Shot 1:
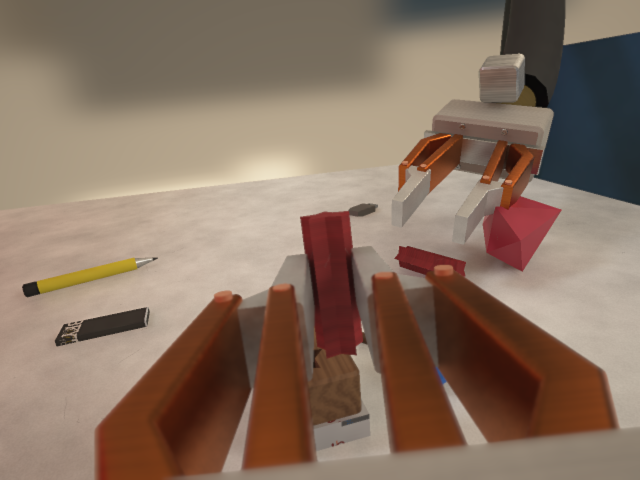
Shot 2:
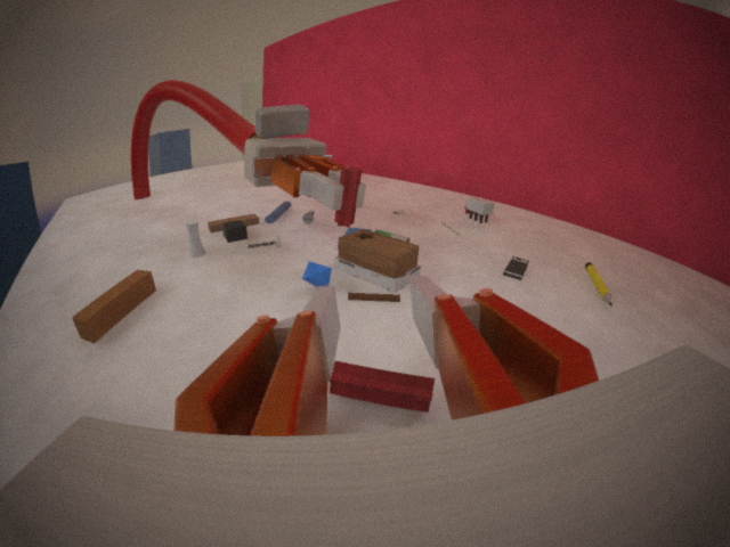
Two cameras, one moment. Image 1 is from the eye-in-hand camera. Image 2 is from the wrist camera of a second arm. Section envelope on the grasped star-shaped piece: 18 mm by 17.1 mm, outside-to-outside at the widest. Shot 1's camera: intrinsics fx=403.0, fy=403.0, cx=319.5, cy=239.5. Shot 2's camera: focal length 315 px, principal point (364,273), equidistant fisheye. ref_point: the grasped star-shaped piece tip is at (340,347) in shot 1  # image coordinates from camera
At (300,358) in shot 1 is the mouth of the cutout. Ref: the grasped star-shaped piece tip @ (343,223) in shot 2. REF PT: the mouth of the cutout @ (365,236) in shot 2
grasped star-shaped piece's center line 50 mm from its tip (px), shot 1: (325,219)
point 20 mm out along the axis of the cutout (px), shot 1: (295,317)
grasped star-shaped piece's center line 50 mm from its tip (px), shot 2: (351,170)
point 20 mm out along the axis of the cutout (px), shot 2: (366,215)
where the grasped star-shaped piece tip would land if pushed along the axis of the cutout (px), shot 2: (343,236)
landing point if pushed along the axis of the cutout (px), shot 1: (342,372)

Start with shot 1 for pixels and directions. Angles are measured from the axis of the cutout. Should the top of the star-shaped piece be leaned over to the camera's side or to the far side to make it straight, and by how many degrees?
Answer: To the camera's side, 9 degrees.

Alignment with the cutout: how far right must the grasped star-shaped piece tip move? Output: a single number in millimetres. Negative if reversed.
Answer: -16

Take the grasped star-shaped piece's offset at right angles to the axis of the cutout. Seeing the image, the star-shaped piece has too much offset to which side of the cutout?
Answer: The right

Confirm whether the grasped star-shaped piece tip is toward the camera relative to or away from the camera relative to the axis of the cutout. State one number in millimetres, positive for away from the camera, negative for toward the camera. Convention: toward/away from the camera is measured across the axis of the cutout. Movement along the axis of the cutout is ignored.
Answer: -12

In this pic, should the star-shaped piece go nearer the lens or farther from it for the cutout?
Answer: Farther

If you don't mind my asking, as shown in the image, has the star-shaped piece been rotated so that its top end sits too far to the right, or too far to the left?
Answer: Its top end sits 2° too far to the left.

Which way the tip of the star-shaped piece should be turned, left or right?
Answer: It should be turned to the left.

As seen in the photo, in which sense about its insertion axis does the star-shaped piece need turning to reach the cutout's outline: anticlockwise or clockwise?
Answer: anticlockwise

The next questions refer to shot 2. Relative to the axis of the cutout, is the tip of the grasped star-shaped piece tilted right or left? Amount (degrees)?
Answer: left, 7 degrees

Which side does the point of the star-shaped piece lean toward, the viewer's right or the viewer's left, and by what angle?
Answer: The viewer's left, 7°
